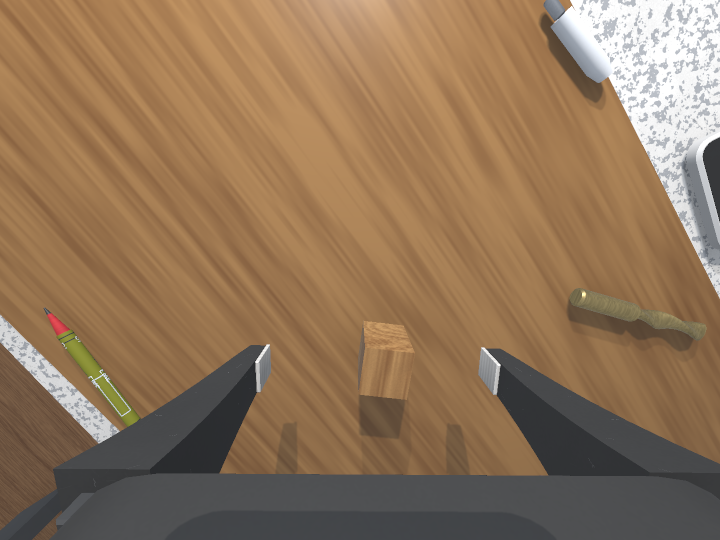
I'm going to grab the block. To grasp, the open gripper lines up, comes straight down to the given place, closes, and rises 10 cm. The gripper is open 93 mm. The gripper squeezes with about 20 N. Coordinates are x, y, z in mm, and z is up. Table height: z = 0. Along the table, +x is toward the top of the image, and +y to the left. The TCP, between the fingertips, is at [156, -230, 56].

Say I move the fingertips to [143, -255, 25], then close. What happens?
It's held firmly, and lifts cleanly.

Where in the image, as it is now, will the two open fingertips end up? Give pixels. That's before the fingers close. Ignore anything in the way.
[332, 353] and [498, 355]

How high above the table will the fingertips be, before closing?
25 mm
